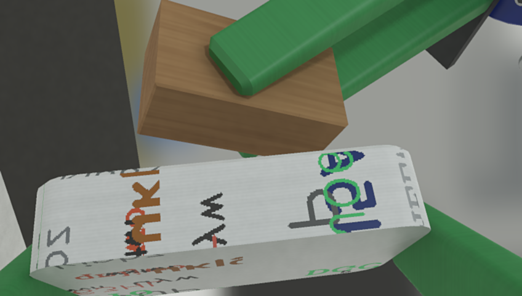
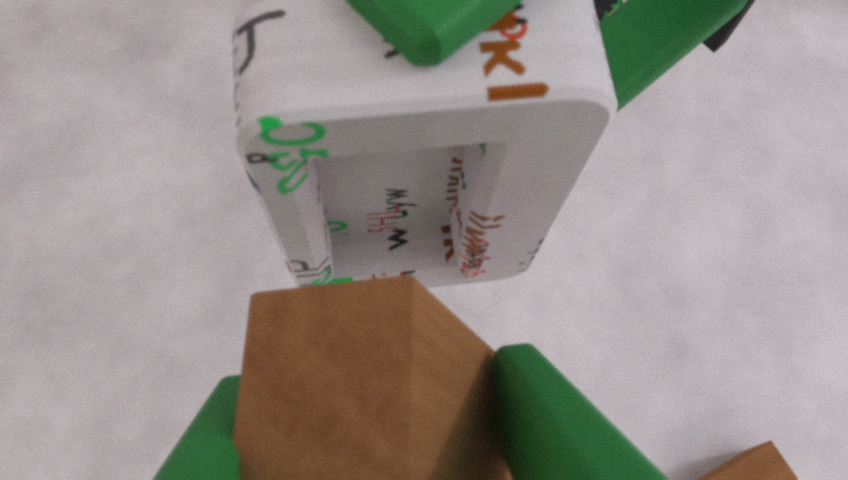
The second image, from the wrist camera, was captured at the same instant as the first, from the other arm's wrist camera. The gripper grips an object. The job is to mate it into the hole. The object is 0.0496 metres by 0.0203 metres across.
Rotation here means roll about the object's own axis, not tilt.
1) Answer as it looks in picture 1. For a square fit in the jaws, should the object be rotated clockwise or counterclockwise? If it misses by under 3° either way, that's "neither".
Counterclockwise

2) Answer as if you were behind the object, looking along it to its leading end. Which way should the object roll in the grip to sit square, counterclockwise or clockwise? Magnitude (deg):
22.6° clockwise
